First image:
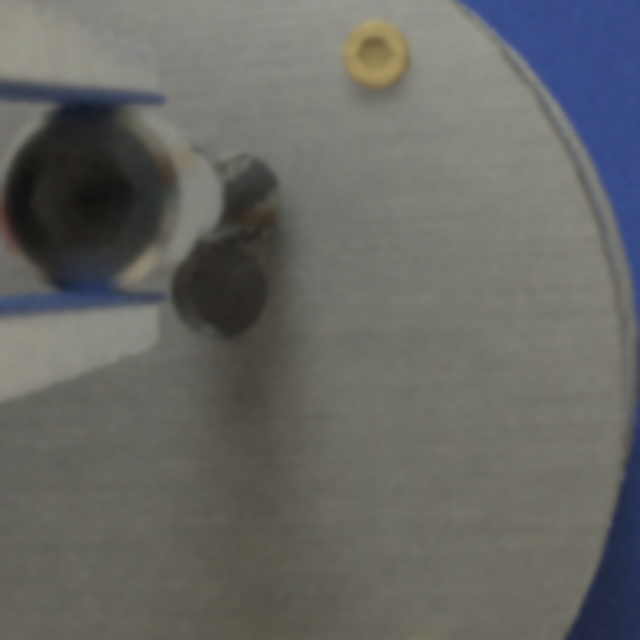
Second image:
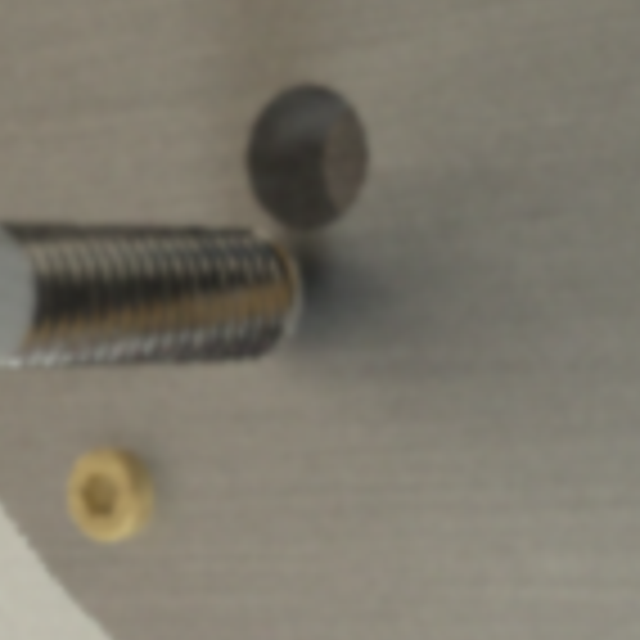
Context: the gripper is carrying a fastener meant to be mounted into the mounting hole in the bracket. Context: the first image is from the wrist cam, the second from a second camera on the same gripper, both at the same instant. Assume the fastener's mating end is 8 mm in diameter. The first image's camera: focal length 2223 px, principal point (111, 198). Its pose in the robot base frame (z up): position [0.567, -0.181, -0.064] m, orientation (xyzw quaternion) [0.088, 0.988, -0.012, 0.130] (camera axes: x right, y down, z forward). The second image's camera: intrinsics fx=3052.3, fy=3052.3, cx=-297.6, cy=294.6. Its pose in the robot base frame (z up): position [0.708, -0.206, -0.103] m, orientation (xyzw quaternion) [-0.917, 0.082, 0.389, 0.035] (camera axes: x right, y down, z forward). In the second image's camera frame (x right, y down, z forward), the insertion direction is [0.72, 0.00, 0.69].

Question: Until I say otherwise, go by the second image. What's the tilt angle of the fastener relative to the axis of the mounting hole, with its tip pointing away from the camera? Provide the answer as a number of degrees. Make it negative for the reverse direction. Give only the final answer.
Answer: 0
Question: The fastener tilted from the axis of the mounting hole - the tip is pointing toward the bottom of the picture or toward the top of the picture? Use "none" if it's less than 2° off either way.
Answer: none
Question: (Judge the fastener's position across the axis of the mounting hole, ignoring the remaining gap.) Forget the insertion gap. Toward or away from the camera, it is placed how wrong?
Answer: Too far away from the camera
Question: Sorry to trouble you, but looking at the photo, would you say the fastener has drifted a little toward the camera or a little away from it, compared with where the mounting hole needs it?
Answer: away
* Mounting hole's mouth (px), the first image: (218, 290)
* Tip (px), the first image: (236, 198)
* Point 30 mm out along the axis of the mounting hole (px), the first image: (131, 307)
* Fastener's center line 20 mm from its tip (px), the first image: (182, 198)
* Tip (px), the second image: (247, 295)
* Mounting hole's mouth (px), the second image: (306, 157)
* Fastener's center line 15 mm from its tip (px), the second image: (82, 295)
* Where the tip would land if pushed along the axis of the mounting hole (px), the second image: (275, 295)
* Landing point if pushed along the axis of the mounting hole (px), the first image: (243, 198)
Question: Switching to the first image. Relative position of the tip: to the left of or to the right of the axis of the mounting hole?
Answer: Right
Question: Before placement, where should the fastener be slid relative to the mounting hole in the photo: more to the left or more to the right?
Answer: It should be slid more to the left.
